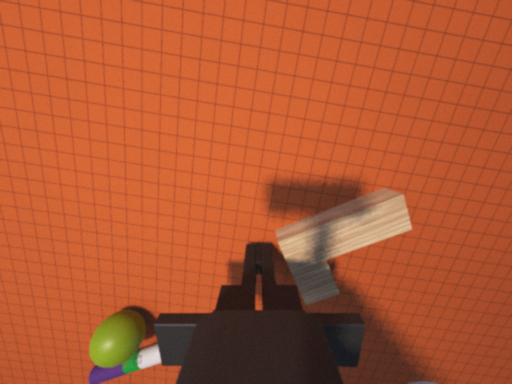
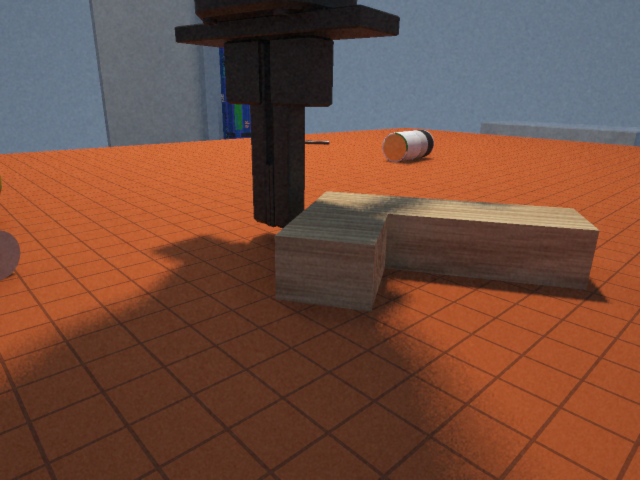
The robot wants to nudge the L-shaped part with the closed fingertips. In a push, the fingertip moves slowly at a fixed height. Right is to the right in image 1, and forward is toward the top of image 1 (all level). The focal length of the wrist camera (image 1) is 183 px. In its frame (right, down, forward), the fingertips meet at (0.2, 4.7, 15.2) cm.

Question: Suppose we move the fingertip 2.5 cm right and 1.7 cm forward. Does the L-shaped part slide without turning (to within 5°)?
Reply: No
